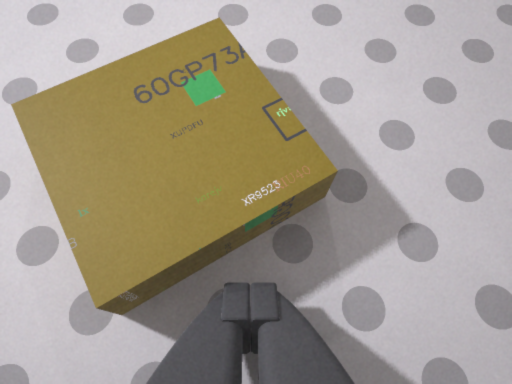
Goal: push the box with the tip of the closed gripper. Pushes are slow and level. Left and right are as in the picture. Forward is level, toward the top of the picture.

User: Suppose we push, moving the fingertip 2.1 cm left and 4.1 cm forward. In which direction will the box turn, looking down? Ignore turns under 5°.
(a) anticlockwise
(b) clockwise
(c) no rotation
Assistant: c

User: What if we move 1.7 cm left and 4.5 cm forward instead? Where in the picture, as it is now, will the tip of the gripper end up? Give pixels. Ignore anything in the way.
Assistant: (209, 189)

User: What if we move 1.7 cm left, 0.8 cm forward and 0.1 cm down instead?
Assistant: (206, 277)
